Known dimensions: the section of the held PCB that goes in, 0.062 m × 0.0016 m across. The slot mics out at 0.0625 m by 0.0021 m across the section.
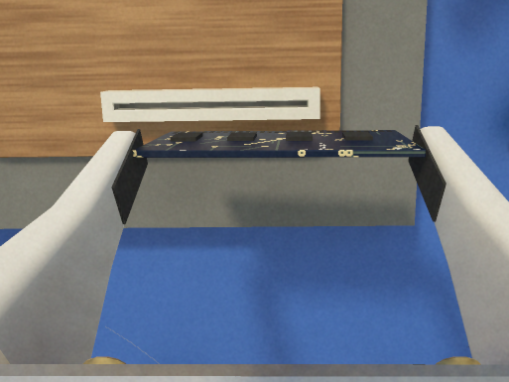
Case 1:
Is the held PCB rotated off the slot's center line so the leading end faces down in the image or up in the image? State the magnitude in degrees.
1 degree down
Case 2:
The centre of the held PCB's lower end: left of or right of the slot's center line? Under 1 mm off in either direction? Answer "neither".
right
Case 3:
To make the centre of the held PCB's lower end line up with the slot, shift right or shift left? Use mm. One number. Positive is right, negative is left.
-22.5
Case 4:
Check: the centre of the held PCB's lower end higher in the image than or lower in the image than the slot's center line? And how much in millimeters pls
5.5 mm lower
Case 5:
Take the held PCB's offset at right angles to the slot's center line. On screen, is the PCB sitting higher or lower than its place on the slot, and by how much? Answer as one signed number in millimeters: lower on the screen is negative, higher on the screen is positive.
-5.5 mm
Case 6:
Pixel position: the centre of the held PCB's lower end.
(281, 133)
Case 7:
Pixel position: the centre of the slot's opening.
(210, 105)
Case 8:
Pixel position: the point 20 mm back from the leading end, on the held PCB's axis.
(277, 145)
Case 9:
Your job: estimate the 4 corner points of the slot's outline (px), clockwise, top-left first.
(115, 103), (306, 100), (306, 107), (115, 110)
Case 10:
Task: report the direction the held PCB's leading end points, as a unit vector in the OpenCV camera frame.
[0.08, -0.19, 0.98]
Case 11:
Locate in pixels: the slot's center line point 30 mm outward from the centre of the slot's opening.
(193, 118)
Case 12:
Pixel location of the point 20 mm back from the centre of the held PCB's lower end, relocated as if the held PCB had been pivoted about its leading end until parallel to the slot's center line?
(282, 148)
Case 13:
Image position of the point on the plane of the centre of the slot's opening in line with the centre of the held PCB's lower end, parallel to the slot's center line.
(280, 122)
